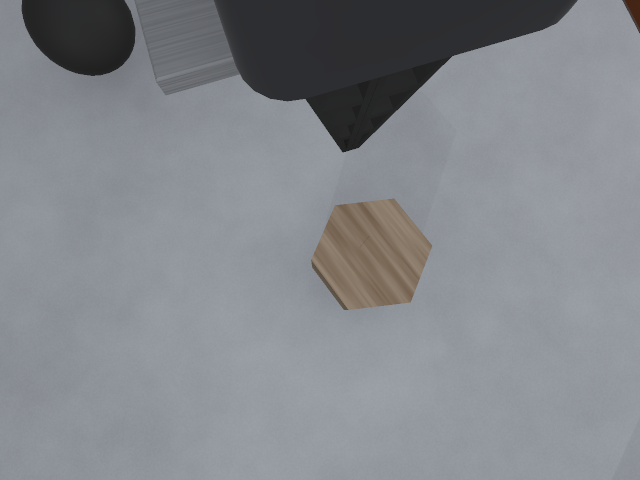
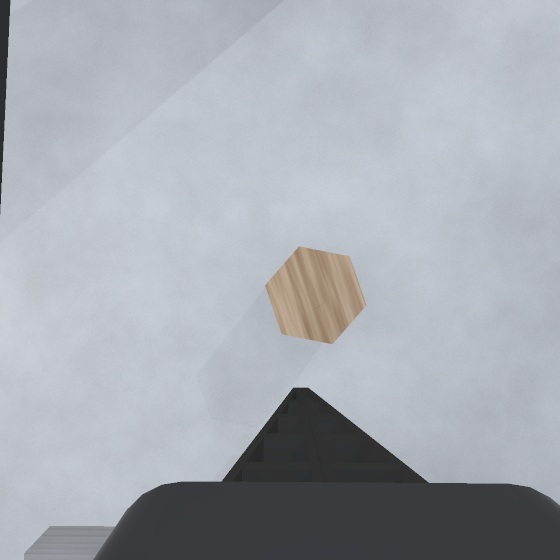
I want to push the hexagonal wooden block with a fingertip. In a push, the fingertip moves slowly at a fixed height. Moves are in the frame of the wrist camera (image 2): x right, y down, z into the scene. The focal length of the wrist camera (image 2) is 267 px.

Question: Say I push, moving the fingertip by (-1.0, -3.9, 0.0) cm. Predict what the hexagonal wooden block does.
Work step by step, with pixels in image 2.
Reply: The push goes from (300, 392) to (281, 315).
In image 2, it goes mostly up.
The center of mass is at (312, 293).
The push's line passes left of the center of mass.
Pushing up, left of the center of mass, turns it clockwise.
Answer: It slides, and turns clockwise by about 20° (seen from above).

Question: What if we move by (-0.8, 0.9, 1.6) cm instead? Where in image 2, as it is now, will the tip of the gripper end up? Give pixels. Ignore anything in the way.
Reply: (284, 396)
